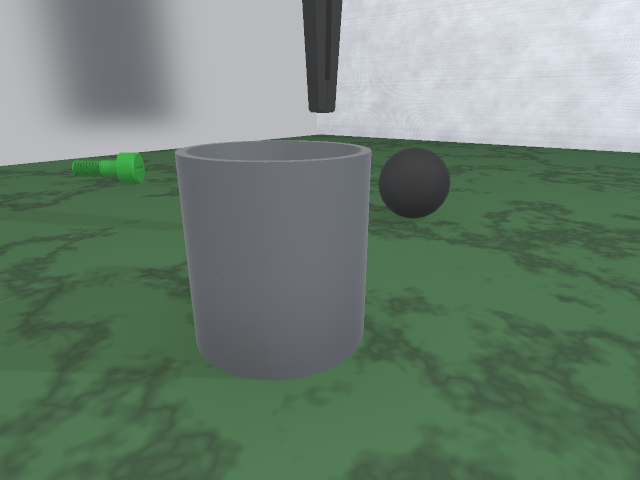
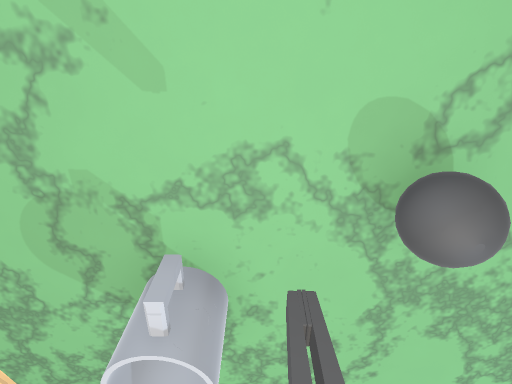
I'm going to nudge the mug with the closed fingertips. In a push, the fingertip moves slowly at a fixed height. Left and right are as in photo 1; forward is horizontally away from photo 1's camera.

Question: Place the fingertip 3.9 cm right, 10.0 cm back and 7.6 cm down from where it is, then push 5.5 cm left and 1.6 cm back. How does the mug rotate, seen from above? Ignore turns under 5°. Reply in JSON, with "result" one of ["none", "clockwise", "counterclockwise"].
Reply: {"result": "none"}
